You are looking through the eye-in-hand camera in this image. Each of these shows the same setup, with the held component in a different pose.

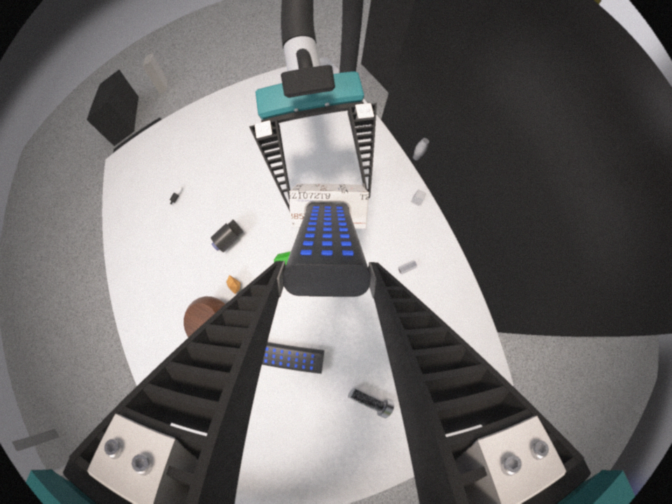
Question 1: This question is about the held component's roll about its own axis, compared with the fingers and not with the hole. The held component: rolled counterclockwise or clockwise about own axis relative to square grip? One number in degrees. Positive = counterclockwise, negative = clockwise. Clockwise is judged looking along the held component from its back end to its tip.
0

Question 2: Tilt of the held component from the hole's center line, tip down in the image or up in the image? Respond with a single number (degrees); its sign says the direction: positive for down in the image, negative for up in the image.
0
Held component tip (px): (327, 212)
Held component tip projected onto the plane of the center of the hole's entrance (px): (327, 211)
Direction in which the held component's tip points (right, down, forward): [-0.03, -0.40, 0.92]

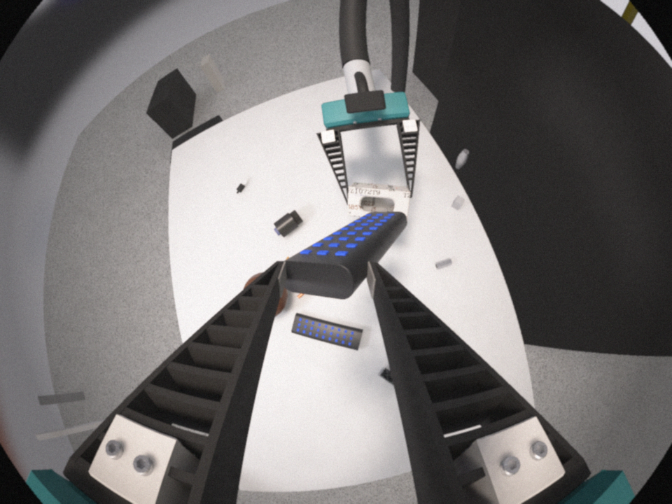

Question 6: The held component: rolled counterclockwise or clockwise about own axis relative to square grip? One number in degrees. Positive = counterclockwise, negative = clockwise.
+9

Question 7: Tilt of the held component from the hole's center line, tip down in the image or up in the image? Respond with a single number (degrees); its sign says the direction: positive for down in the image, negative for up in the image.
+1
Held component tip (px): (385, 220)
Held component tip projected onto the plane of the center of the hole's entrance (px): (384, 205)
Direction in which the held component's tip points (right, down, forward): [0.44, -0.32, 0.84]

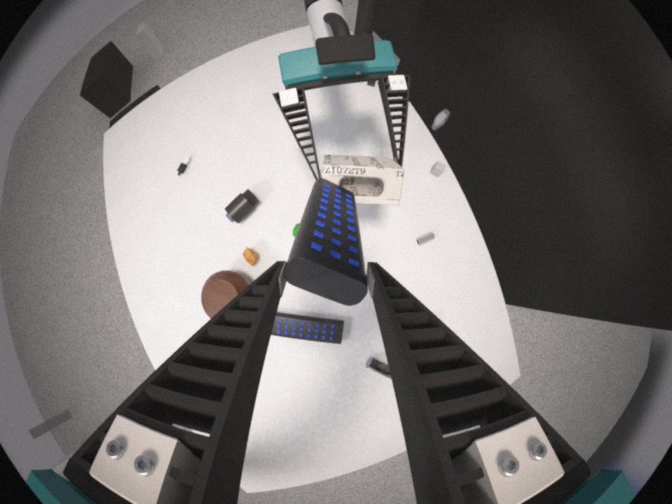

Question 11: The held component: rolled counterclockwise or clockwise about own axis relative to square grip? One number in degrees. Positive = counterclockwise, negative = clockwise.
-25

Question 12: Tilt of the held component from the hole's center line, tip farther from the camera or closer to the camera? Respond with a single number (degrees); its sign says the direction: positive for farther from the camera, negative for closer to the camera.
+1
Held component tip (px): (333, 192)
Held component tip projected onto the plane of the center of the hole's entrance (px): (333, 192)
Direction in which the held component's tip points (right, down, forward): [0.02, -0.54, 0.84]

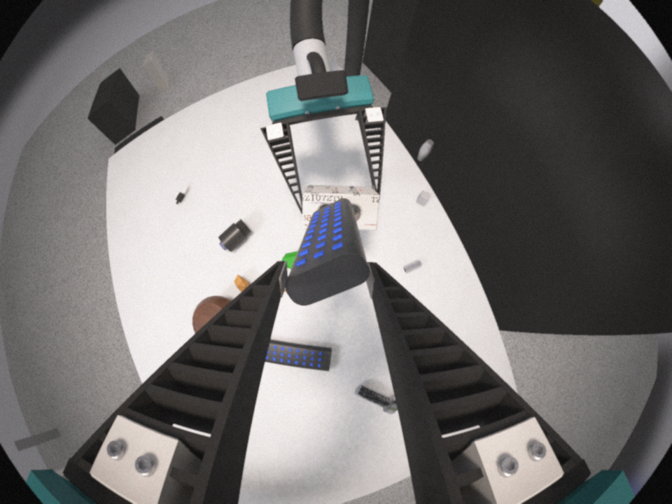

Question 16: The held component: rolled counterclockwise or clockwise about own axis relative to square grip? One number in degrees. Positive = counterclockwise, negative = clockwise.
+27

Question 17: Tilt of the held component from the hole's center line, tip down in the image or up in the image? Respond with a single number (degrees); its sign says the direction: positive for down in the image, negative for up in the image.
+1
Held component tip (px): (332, 212)
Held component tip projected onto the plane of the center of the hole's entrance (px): (332, 210)
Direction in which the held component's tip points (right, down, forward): [0.01, -0.40, 0.92]

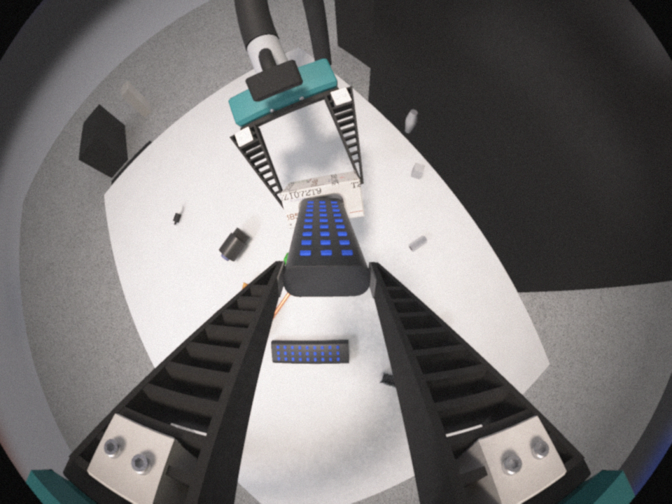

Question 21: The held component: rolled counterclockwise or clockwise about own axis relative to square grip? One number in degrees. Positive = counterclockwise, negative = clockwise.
0

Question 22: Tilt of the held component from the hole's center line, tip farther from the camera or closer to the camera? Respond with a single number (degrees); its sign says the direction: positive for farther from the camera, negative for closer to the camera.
+1
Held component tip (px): (321, 206)
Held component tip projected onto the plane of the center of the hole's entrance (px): (321, 206)
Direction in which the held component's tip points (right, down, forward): [-0.07, -0.44, 0.89]

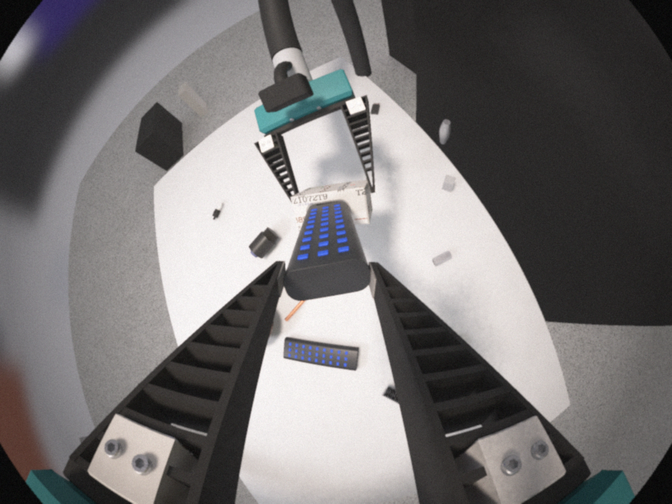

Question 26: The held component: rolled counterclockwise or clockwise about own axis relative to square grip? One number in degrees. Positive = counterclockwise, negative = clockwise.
+12

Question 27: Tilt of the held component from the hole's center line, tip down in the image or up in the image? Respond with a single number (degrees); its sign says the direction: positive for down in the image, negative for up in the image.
+1
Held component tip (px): (327, 212)
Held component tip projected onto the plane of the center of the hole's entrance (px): (329, 210)
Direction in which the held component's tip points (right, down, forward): [-0.03, -0.40, 0.92]

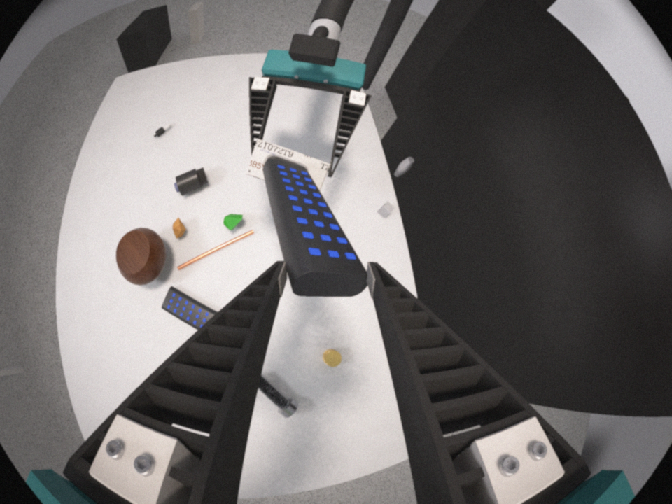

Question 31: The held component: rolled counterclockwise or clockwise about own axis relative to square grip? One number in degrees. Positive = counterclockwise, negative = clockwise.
-25

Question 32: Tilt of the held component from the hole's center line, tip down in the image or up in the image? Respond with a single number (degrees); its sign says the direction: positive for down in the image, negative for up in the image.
-23
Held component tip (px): (285, 171)
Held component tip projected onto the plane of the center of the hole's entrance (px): (289, 170)
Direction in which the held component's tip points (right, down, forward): [-0.33, -0.67, 0.66]

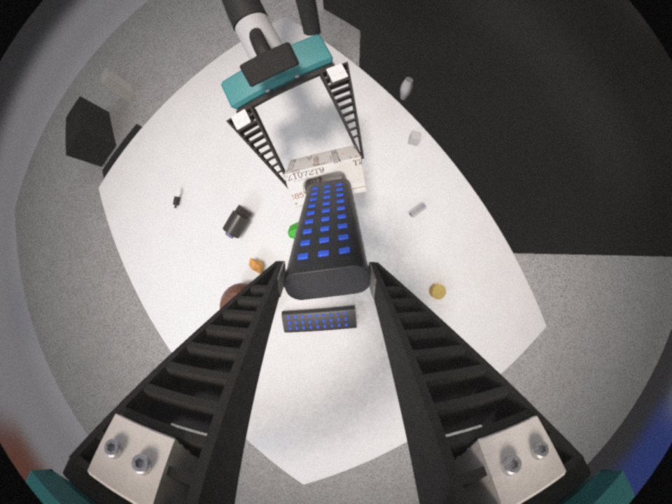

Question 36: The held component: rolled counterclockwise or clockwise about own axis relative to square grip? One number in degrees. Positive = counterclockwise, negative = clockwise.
+11

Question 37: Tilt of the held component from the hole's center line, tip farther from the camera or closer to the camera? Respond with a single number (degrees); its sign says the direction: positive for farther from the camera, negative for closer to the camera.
+2
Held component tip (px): (329, 189)
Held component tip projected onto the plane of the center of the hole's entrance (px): (328, 183)
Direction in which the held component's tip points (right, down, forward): [-0.01, -0.57, 0.82]
